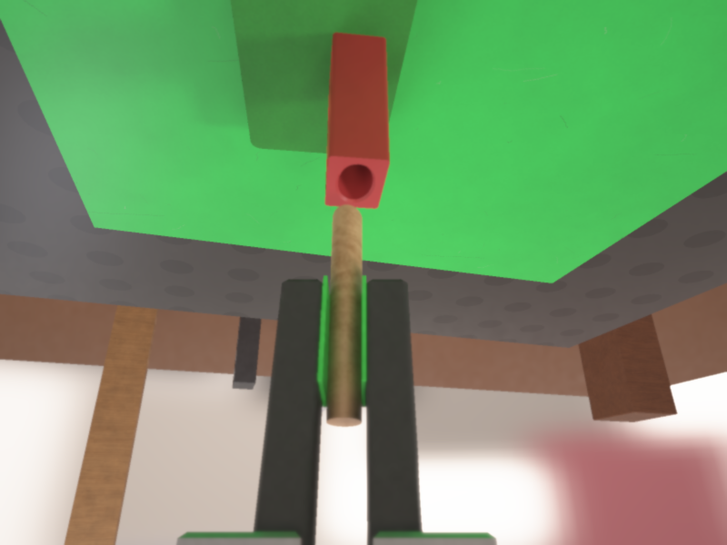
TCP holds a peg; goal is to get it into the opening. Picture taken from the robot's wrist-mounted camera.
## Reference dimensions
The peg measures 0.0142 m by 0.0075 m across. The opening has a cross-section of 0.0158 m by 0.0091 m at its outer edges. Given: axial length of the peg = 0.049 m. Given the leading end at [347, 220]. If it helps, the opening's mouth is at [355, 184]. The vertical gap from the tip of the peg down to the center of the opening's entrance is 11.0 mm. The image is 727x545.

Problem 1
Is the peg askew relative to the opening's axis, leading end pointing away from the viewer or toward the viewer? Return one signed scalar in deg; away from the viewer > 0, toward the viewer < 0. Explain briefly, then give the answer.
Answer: If it were straight, the peg would be seen about 59° from end-on
It's seen about 59° from end-on
Its rear end leans 59 - 59 = 0°
Answer: 0
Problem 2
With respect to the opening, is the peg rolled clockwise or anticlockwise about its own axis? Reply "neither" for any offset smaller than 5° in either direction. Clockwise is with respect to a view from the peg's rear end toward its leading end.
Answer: anticlockwise
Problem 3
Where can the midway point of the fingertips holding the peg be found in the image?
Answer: [345, 293]
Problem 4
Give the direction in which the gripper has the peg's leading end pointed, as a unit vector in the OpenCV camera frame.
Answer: [0.00, -0.91, 0.41]
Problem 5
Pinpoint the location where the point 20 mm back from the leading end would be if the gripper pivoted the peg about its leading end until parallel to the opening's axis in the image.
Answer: [346, 293]
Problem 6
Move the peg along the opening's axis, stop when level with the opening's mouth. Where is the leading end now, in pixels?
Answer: [347, 184]
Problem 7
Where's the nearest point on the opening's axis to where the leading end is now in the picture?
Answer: [355, 220]
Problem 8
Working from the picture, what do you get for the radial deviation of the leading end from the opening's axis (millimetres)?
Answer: 2.0 mm
